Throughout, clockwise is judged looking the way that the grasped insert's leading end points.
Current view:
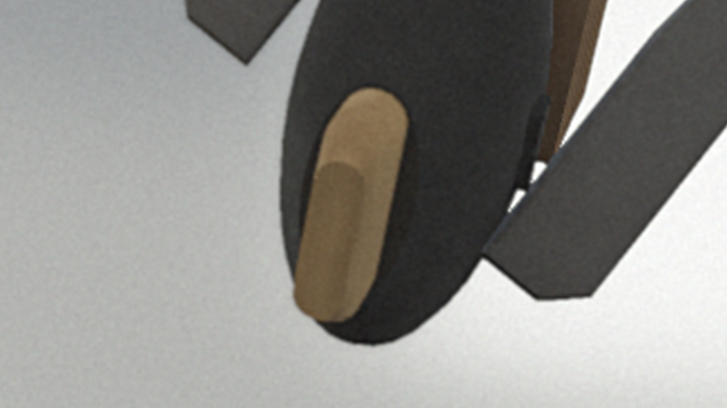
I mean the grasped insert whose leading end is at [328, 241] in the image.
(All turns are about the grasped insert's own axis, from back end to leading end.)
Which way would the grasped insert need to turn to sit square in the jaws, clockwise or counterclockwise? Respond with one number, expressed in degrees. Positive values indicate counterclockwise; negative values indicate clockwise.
26
